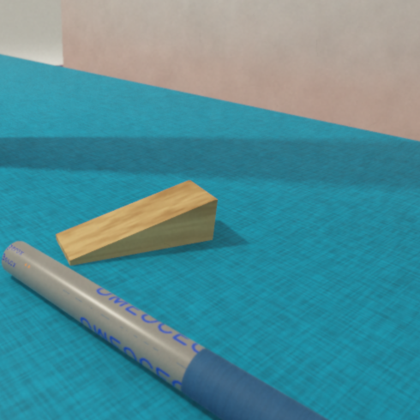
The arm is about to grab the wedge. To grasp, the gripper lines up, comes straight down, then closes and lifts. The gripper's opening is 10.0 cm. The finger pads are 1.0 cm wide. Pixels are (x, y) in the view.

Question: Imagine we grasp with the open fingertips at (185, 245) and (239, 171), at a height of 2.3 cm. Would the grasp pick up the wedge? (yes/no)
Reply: no
